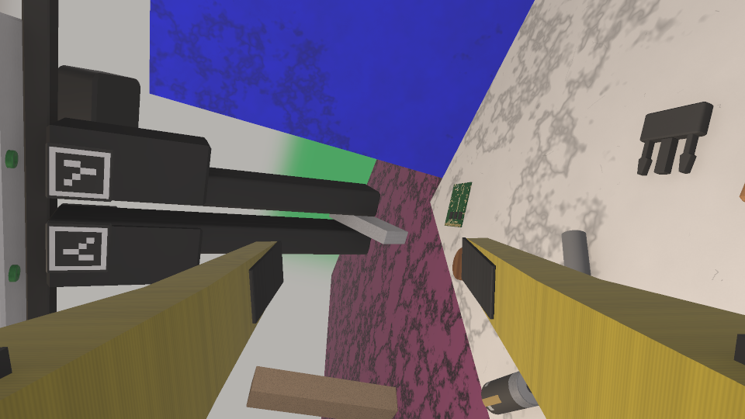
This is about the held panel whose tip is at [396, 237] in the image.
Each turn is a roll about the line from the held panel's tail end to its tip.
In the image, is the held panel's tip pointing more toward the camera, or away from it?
toward
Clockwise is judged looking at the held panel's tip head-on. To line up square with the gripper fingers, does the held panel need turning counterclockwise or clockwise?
counterclockwise
